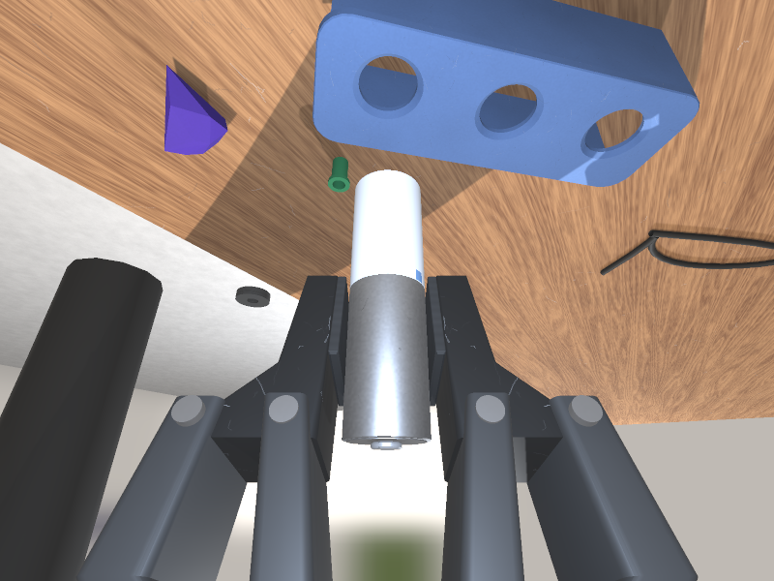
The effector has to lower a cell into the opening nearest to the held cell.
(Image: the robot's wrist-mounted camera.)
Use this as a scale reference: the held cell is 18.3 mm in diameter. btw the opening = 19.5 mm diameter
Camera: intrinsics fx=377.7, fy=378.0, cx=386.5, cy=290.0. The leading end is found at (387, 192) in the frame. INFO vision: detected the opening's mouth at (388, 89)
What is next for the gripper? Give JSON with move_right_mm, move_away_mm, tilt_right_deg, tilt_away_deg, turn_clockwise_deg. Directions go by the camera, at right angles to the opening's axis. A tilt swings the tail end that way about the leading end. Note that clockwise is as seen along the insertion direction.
{"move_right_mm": 0.0, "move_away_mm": -0.5, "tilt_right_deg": 0, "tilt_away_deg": 0, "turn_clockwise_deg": 0}
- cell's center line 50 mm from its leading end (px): (386, 369)
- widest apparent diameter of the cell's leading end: 65 px
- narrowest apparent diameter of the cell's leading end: 44 px
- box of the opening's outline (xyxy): [358, 60, 417, 114]
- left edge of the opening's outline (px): (358, 89)
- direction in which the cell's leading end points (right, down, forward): [0.00, -0.90, 0.44]
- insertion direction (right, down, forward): [0.00, -0.90, 0.44]
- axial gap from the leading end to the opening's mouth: 43.1 mm
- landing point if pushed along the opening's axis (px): (388, 90)
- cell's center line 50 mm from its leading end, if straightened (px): (387, 369)
